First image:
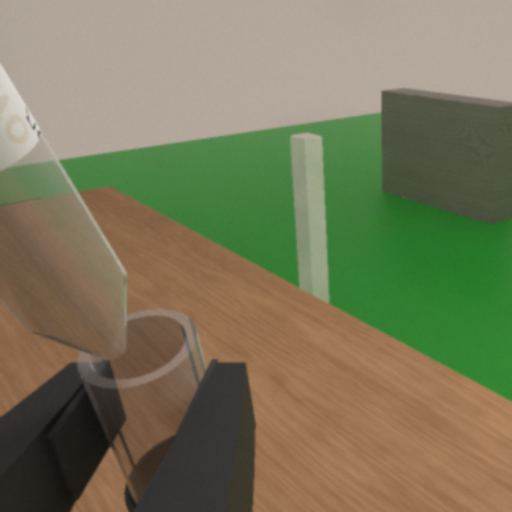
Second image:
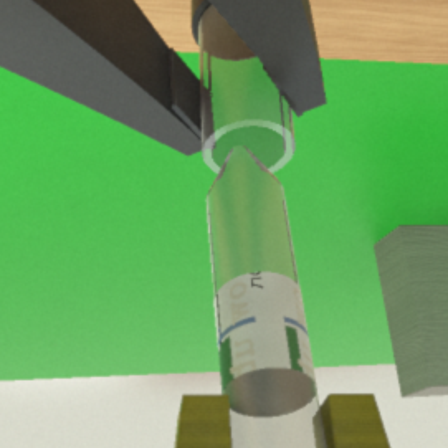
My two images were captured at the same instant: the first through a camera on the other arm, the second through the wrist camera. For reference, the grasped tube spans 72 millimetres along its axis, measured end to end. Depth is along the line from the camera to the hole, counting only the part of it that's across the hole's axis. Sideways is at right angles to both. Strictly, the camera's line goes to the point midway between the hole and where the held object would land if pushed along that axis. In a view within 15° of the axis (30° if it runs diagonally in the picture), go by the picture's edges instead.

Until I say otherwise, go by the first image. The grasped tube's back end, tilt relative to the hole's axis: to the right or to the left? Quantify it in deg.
left, 10 deg

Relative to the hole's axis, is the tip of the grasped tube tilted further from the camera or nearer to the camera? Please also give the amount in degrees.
further, 3 deg

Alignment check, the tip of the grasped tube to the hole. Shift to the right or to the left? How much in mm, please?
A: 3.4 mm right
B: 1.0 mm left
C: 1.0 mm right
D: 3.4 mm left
A

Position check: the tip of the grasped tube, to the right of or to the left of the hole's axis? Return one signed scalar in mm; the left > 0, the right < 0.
+3.4

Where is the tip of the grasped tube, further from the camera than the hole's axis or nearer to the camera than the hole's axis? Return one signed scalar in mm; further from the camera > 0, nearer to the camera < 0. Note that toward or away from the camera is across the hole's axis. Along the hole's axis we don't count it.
-4.4

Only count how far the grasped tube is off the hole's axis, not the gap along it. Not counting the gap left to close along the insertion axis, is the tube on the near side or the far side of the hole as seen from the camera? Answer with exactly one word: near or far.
near
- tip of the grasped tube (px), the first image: (114, 350)
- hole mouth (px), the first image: (138, 345)
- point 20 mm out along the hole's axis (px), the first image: (103, 243)
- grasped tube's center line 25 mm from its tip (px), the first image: (25, 225)
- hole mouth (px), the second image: (248, 150)
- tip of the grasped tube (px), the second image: (239, 152)
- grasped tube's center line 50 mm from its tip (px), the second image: (266, 373)
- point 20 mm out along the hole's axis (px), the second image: (254, 236)
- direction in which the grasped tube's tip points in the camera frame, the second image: [0.01, -0.81, 0.59]
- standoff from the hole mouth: 4.3 mm
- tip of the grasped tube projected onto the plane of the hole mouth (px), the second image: (238, 134)
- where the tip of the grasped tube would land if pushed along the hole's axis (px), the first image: (121, 371)
